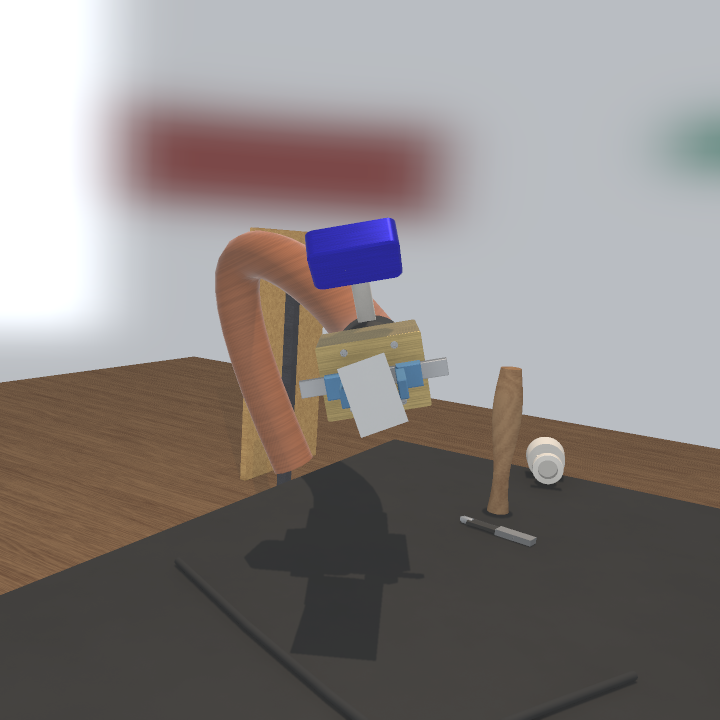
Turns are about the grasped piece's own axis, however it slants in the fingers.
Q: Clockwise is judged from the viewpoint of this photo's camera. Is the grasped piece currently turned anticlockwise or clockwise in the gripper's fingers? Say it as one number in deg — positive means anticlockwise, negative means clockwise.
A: 10
